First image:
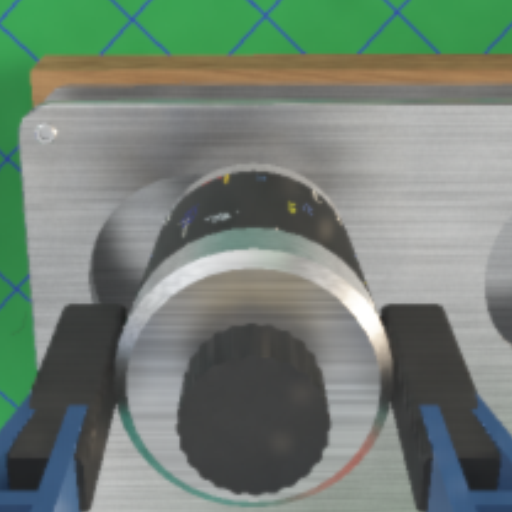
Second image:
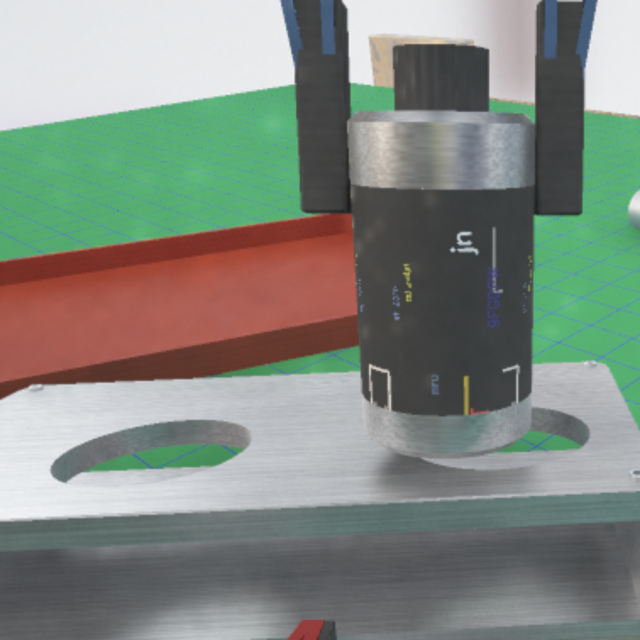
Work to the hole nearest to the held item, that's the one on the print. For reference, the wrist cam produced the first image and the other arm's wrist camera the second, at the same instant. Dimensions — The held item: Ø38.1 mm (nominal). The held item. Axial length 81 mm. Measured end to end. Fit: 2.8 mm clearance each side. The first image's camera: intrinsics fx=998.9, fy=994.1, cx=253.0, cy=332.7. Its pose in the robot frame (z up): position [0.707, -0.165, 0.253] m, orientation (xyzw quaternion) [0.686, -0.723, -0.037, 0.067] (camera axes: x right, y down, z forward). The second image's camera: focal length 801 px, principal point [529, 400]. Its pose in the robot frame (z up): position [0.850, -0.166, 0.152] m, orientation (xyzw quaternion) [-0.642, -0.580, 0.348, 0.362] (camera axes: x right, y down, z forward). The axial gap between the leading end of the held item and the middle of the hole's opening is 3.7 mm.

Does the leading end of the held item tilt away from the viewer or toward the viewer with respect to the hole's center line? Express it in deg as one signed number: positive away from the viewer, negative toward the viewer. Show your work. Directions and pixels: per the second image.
If it were straight, the held item would be seen about 71° from end-on
It's seen about 69° from end-on
Its rear end leans 71 - 69 = 2° toward the viewer, so its leading end points away from the viewer
So: 2
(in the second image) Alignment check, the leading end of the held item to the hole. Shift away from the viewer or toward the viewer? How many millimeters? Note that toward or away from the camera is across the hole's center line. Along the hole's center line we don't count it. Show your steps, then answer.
The second image: leading end at [448, 430], hole at [498, 434]
The first image: leading end at [253, 256], hole at [196, 280]
Let g be the gap along the axis, d the offset away from the second image's camera, and s the offset to the right in the second image
s ≈ -11.7 mm
In the second image it looks 1.5 mm out along the axis: 0.94 g + 0.34 d + 0.01 s = 1.5
In the first image it looks -5.0 mm out along the axis: 0.3 g + 0.95 d + 0.08 s = -5.0
Solving: g = 3.7 mm, d = -5.4 mm
So: 5.4 mm away
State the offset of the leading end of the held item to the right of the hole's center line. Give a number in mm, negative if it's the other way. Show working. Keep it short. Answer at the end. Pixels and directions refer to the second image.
Leading end at [448, 430], hole at [498, 434]
Gap along the axis ≈ 3.7 mm
Pushed straight in, it lands at [449, 445]
Its miss has a component of 49.7 px to the left
Scale that way ≈ 4.26 px/mm
Offset = 49.7 / 4.26 = 11.7 mm
So: -11.7
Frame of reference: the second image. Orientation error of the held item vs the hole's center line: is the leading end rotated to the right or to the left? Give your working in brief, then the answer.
Leading end at [448, 430]
50 mm back along its center line: [444, 208]
If it were straight, that would be at [433, 208]
The difference has a component of 11.0 px to the right
At about 4.76 px/mm, that's 11.0 / 4.76 = 2.3 mm
Its rear end leans asin(2.3 / 50) = 3° that way, so its leading end points to the left
So: left
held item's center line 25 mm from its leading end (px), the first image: [253, 293]
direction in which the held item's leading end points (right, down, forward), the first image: [0.00, -0.33, 0.94]
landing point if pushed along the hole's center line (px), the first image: [252, 251]
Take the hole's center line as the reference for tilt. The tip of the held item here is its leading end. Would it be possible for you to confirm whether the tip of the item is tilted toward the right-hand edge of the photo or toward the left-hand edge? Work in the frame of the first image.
It is tilted toward the right-hand edge.
